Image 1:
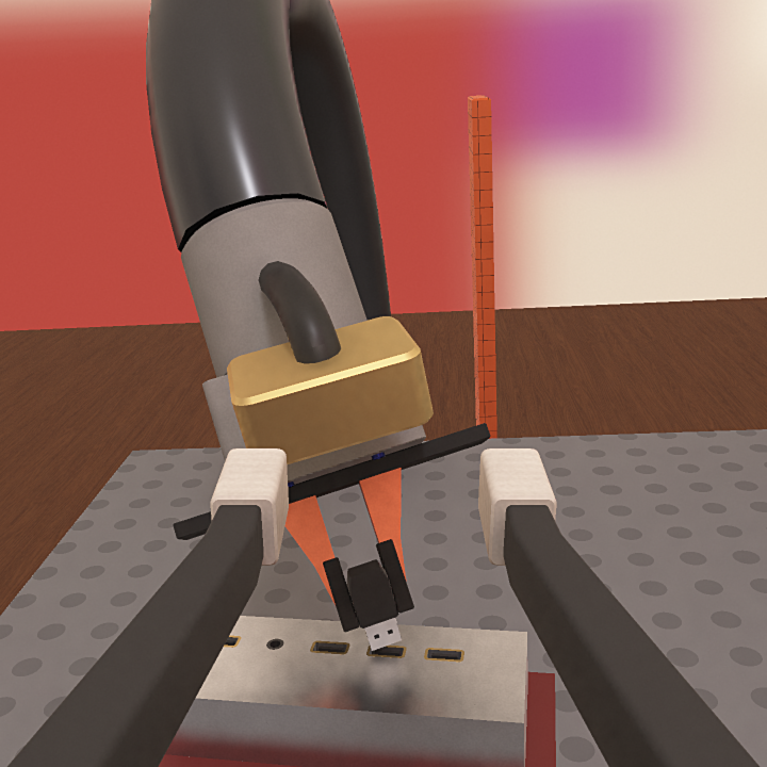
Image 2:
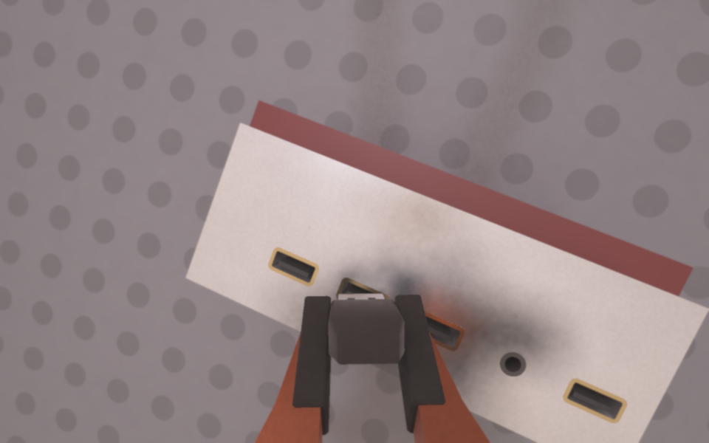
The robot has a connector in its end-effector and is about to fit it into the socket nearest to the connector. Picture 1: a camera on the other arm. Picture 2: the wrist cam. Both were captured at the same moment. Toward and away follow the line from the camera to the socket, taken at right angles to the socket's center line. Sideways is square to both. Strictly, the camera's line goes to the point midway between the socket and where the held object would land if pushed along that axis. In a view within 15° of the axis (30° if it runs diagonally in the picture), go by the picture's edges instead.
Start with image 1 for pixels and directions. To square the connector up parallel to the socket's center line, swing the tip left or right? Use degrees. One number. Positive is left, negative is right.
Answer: 10

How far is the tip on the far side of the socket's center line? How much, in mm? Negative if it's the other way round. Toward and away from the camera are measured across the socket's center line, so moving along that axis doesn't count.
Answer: 0.2

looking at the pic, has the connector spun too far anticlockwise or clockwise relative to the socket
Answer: anticlockwise

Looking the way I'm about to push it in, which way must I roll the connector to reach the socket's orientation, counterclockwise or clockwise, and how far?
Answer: Clockwise, 23°.

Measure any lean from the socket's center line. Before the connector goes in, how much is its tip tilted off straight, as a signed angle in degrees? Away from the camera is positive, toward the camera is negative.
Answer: +3°

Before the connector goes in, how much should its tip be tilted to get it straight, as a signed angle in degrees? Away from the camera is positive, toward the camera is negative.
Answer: -3°
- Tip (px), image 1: (385, 642)
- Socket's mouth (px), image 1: (386, 651)
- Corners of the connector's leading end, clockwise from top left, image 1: (369, 644), (399, 633), (402, 640), (371, 651)
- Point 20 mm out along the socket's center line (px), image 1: (383, 605)
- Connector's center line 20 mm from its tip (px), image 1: (373, 599)
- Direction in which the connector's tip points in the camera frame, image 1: [0.23, 0.89, 0.38]
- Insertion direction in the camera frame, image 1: [0.06, 0.94, 0.33]
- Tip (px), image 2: (360, 301)
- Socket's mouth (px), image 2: (362, 297)
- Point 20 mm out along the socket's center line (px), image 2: (350, 319)
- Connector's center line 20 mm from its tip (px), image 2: (364, 324)
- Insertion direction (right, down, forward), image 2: [0.16, -0.05, 0.99]
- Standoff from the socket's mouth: 3.7 mm
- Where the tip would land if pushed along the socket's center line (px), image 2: (362, 298)
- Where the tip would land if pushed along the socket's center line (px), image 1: (386, 650)
